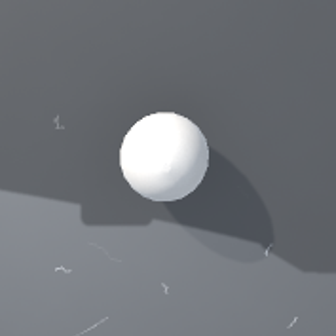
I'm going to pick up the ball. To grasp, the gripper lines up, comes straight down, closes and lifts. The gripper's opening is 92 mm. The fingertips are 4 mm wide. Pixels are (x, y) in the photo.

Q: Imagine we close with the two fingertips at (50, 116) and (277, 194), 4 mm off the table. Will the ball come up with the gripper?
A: Yes
